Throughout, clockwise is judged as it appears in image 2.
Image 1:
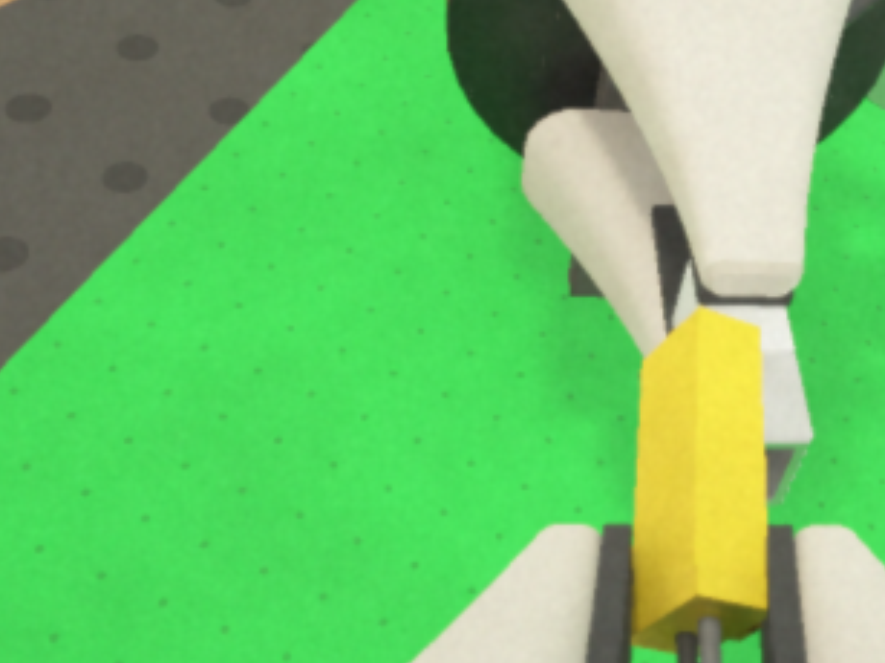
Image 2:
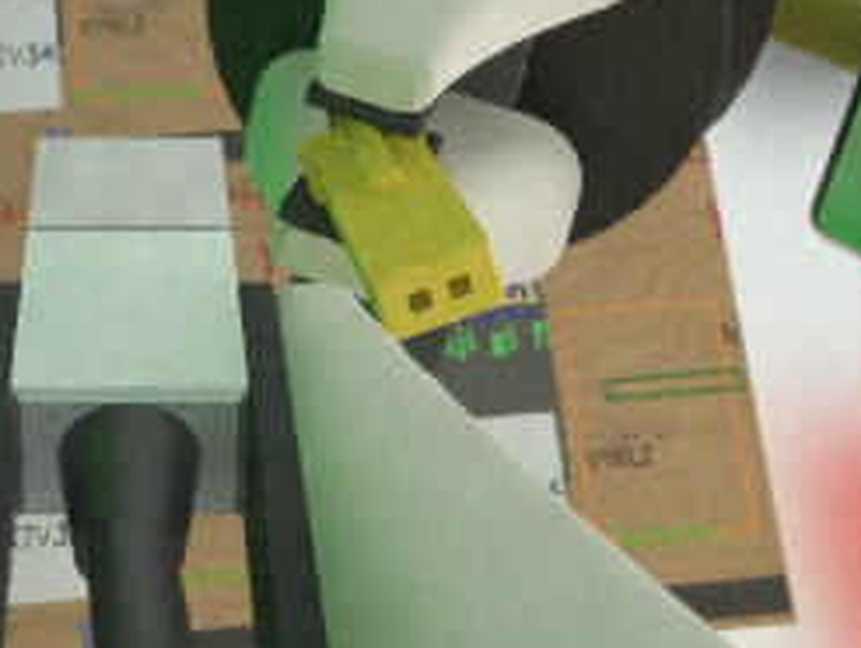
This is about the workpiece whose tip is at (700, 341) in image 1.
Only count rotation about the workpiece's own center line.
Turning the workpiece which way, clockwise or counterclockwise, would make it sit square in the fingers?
clockwise
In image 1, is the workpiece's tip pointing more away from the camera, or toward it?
away
